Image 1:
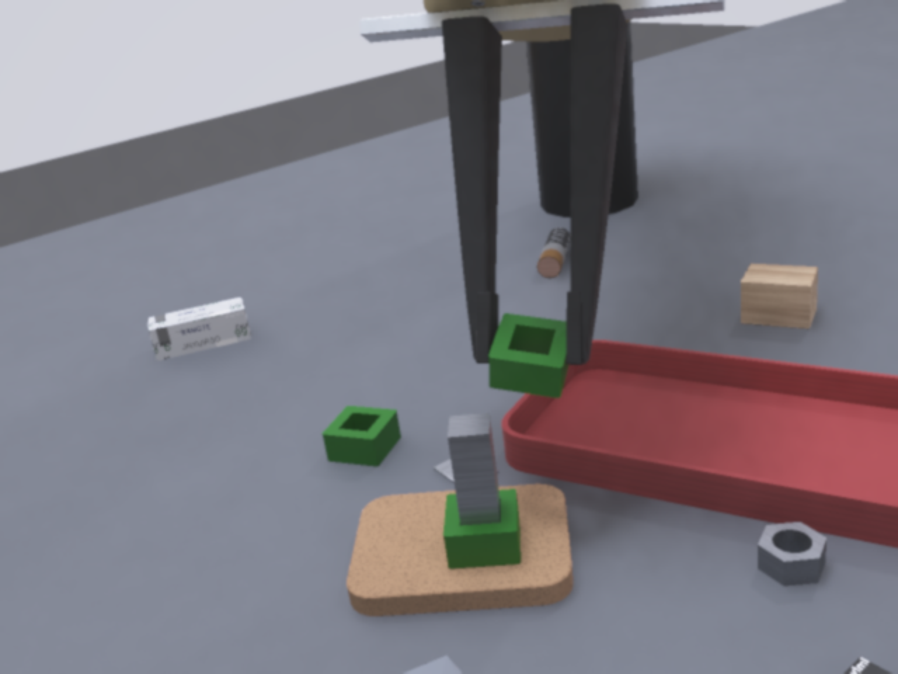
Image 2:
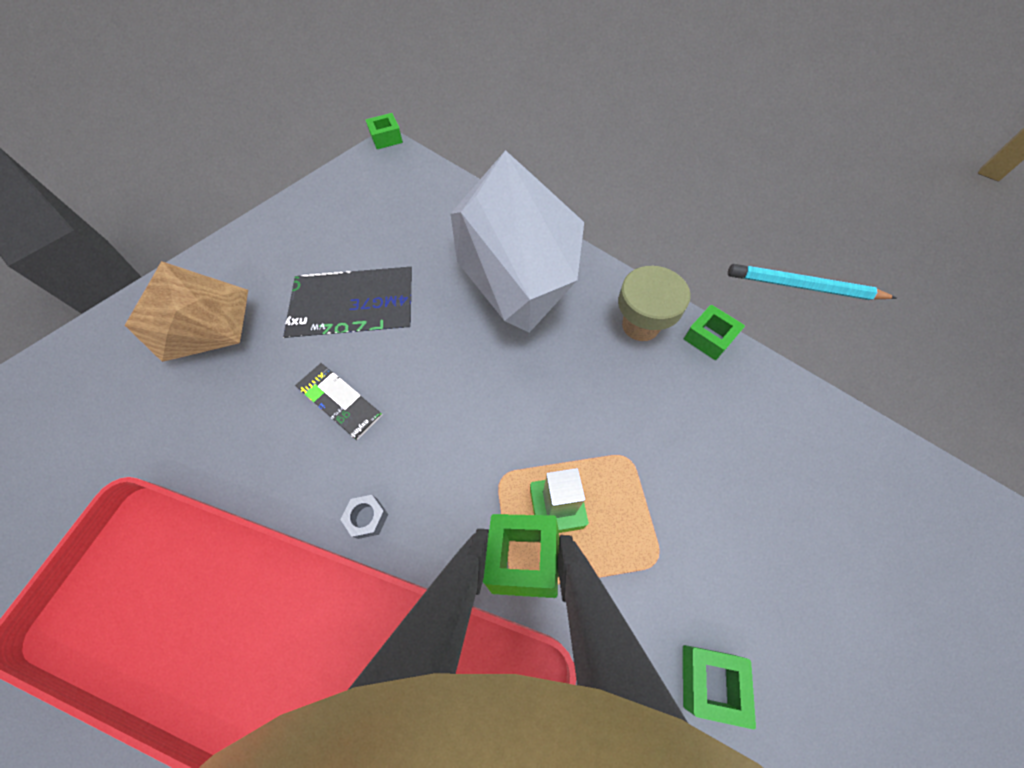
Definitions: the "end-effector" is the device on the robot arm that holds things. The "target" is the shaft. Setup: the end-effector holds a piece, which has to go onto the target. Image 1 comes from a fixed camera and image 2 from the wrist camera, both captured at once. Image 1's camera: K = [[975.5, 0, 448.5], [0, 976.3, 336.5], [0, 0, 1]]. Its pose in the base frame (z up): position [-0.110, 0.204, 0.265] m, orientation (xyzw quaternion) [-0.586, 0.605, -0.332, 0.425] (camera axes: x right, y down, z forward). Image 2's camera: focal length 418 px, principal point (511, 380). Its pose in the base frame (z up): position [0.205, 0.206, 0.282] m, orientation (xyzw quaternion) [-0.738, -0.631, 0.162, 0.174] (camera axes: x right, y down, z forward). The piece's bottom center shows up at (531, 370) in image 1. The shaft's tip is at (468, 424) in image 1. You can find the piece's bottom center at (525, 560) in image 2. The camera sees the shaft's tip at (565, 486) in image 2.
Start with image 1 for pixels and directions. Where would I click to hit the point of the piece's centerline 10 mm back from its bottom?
(531, 348)

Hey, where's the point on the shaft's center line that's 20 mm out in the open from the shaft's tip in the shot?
(461, 370)

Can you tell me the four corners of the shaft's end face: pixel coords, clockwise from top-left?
(449, 416), (489, 412), (489, 433), (447, 437)

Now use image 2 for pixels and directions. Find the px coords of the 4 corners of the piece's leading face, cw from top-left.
(497, 527), (559, 529), (557, 598), (490, 594)

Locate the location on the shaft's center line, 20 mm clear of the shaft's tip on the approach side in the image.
(570, 473)

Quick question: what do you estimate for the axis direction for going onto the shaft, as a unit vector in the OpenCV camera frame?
[0.02, 0.46, 0.89]

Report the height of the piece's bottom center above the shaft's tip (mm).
4.4 mm

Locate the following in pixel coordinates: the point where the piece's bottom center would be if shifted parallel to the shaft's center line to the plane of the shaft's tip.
(525, 561)

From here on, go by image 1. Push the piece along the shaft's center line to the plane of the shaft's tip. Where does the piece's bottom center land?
(532, 381)

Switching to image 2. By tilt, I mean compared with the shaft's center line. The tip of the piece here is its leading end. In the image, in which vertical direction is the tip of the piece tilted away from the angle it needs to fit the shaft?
Down

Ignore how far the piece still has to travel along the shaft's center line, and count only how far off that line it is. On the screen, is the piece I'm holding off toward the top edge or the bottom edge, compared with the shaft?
bottom

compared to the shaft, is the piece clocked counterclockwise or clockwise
clockwise

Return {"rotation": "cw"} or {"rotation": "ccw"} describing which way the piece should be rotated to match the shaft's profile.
{"rotation": "ccw"}

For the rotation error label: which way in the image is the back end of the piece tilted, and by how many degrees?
Left, 8°

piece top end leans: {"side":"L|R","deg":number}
{"side":"L","deg":8}
